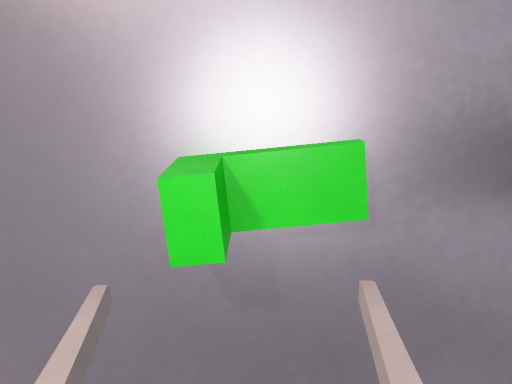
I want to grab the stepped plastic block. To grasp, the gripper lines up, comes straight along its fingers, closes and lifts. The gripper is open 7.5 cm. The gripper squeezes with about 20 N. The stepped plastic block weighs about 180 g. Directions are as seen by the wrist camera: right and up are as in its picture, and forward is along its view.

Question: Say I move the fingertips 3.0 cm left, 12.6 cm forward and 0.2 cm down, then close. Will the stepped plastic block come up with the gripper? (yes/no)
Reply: no

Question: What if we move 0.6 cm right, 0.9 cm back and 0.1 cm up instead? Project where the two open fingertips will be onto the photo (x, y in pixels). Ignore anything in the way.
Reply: (120, 294) and (385, 290)

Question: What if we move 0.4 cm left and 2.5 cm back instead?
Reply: (64, 313) and (363, 308)

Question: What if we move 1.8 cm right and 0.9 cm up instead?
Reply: (170, 264) and (418, 260)

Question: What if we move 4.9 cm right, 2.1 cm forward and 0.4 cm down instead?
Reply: (269, 291) and (487, 287)

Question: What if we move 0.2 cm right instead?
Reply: (117, 292) and (365, 288)

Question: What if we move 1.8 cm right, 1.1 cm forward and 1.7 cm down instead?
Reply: (174, 337) and (405, 333)

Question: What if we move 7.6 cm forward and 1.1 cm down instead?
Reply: (160, 282) and (323, 280)
